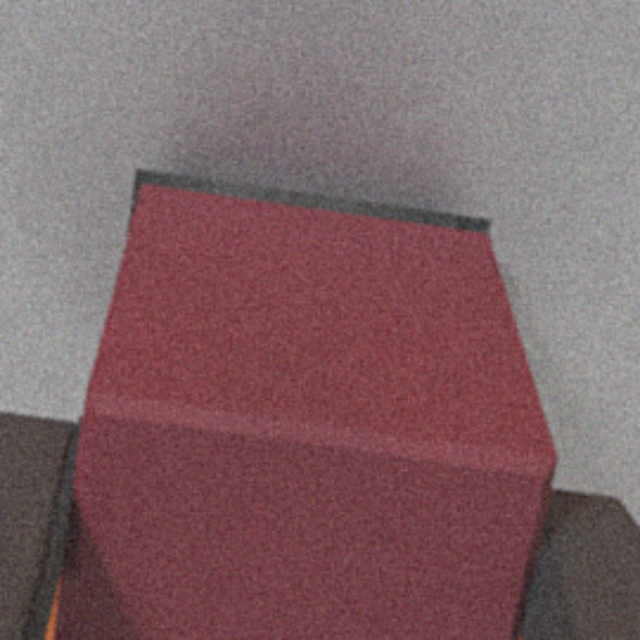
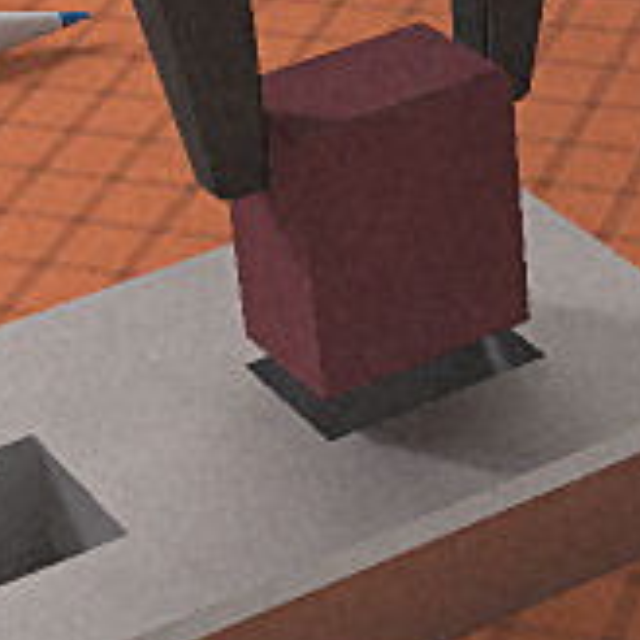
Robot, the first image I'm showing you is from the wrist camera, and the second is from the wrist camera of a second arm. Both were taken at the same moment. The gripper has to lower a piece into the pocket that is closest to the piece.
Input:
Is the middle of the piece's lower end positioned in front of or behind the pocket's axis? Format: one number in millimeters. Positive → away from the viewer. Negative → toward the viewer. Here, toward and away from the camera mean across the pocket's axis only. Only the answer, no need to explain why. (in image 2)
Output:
0.9
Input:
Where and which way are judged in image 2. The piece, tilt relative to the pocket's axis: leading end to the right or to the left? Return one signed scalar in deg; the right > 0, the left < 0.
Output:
1
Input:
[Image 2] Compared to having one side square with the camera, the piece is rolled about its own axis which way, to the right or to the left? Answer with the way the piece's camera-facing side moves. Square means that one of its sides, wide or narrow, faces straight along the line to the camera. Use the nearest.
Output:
Right
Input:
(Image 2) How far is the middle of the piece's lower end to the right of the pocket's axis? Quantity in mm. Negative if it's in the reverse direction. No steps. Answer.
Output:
-0.5
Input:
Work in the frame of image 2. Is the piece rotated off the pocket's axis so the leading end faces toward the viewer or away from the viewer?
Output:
Toward
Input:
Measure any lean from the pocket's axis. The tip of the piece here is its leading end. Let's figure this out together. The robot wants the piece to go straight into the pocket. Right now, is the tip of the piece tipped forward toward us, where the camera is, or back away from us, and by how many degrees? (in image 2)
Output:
Forward toward us, 2 degrees.
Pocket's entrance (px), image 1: (296, 303)
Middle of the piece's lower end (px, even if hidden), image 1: (298, 309)
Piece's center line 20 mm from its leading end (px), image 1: (298, 456)
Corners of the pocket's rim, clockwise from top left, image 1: (135, 168), (492, 219), (449, 432), (106, 384)
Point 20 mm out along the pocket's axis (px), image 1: (295, 455)
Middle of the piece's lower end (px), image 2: (388, 333)
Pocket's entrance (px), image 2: (394, 360)
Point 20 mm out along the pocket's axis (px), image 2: (383, 203)
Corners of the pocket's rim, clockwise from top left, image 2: (243, 365), (454, 285), (547, 355), (330, 442)
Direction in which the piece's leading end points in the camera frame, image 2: [0.08, 0.88, 0.47]
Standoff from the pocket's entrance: 2.9 mm
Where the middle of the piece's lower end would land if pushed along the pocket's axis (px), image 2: (389, 356)
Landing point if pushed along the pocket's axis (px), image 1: (298, 290)
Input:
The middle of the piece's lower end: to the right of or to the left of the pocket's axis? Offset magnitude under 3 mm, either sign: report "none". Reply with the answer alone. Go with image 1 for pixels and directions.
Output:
none
